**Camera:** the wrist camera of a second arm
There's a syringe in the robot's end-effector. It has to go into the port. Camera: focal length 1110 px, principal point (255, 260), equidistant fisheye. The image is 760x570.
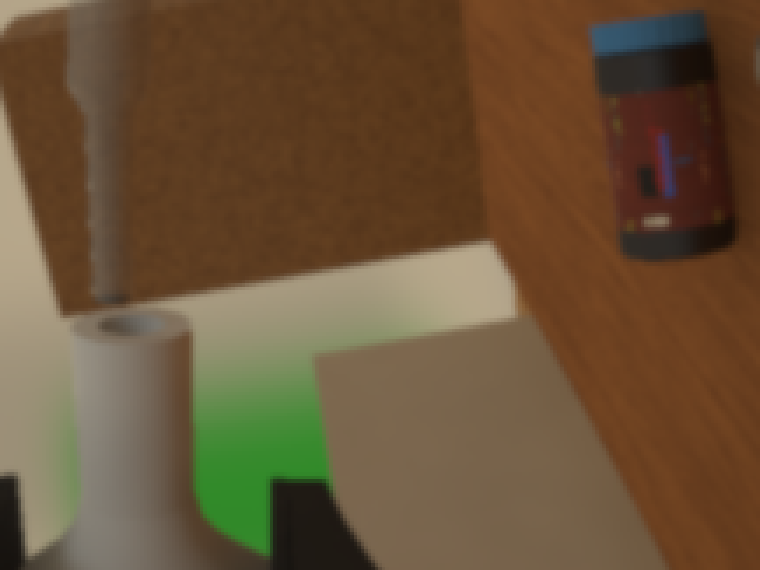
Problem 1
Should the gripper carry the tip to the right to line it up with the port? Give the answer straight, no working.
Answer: Yes

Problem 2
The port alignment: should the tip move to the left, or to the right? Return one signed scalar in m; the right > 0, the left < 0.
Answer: 0.002

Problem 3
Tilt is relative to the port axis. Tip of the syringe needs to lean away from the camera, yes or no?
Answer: Yes

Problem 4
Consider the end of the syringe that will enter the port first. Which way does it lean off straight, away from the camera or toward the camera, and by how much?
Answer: Toward the camera, 4°

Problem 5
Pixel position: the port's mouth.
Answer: (131, 324)

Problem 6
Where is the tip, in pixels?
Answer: (113, 299)

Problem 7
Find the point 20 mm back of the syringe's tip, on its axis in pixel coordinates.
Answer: (109, 122)

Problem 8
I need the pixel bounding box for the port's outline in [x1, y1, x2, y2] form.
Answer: [97, 314, 165, 335]

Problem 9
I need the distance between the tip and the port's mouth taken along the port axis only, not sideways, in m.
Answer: 0.004 m

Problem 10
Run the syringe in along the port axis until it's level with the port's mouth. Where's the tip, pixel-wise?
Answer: (114, 332)

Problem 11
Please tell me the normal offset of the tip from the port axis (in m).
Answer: 0.003 m
